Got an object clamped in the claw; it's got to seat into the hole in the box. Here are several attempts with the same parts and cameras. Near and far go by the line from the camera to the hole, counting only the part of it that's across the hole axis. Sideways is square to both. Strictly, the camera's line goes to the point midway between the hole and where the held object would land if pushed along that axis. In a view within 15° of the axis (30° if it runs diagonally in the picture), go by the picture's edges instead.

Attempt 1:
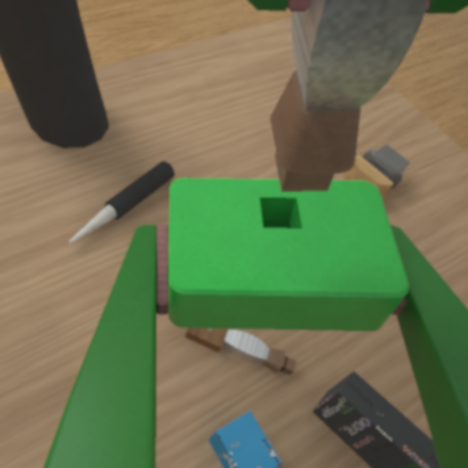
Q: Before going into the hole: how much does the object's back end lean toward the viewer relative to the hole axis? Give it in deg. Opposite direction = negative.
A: 1.4
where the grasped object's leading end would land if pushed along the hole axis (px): (277, 248)
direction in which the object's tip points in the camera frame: [0.02, 0.63, 0.78]

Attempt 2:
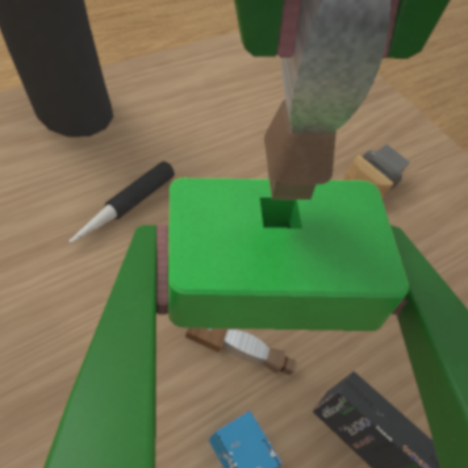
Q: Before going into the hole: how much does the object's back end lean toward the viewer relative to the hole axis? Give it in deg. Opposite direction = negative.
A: 0.0
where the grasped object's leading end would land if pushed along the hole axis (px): (280, 212)
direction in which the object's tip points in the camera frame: [0.00, 0.64, 0.77]
